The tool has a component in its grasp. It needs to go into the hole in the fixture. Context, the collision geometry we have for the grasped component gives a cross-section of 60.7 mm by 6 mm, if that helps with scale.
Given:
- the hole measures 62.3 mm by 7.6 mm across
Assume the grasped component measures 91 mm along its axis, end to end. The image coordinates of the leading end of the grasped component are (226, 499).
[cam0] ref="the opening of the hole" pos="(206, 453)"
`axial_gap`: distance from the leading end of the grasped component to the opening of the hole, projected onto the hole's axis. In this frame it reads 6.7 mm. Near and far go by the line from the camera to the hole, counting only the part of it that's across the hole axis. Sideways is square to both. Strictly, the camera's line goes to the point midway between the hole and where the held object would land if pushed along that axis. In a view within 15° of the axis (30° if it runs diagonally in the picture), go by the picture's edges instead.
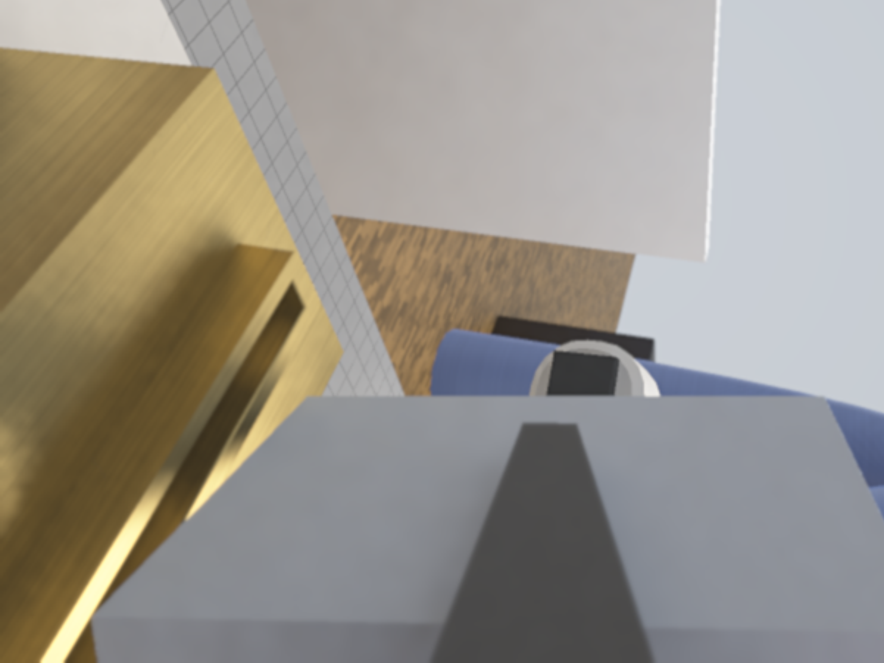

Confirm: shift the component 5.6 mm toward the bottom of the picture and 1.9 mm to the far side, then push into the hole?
Not yet. That move goes the wrong way. Swing the component's back end 10° toward the bottom of the picture and 4° to the near side, pivoting on its tip. Turn it 35° counterclockwise, as seen from its back end. Shift the component 5.6 mm toward the top of the picture and 1.9 mm to the far side. Then guide it straight in.
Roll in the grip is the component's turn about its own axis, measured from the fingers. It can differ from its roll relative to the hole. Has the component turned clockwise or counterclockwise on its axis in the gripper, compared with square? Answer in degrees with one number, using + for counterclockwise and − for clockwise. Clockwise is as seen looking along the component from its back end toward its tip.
-10
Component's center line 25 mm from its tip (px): (395, 500)
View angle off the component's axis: 64°
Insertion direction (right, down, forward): [-0.97, -0.12, 0.20]
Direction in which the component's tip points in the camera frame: [-1.00, 0.02, 0.07]
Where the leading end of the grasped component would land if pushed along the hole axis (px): (185, 490)
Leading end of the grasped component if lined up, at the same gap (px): (245, 461)
